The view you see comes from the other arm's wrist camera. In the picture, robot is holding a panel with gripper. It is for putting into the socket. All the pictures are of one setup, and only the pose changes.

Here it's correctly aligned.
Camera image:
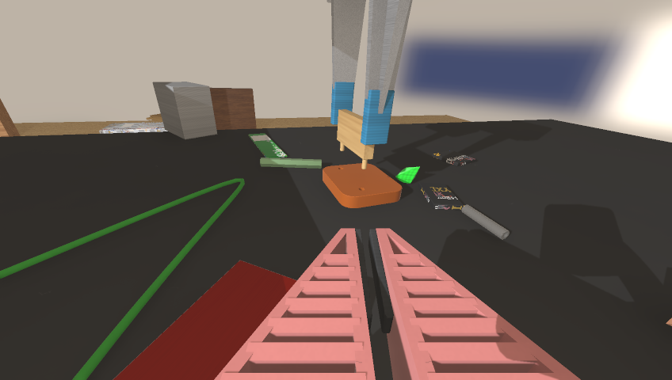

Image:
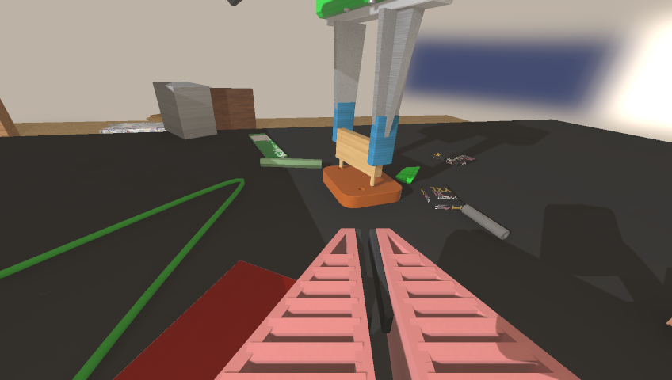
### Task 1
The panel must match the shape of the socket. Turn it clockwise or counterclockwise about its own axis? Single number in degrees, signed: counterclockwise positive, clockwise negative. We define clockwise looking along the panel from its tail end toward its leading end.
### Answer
-12
